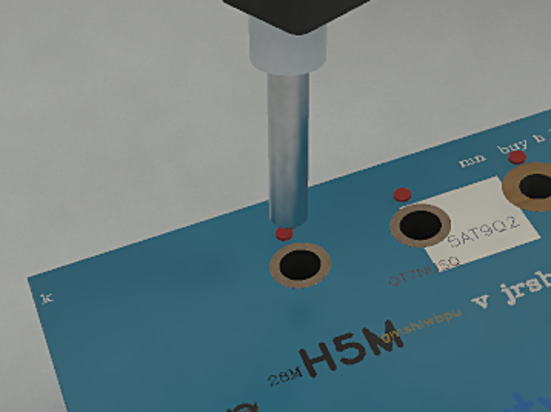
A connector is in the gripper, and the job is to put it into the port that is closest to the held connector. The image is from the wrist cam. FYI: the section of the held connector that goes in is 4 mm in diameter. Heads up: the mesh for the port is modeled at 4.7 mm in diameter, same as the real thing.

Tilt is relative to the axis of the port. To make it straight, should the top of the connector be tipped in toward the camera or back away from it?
It should be tipped 10 degrees in toward the camera.
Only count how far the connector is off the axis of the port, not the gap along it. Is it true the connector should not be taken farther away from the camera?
No
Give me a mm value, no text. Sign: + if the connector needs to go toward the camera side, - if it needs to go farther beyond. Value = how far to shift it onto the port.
-0.7
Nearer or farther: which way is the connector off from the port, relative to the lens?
Nearer
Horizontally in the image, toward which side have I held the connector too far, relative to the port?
The left.
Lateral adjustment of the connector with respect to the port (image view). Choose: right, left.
Right
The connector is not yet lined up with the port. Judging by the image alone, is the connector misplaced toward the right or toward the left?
Toward the left
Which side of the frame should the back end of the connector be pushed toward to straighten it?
Left
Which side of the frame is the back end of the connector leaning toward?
Right
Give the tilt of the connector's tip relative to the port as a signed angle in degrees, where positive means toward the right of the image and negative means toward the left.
-6°
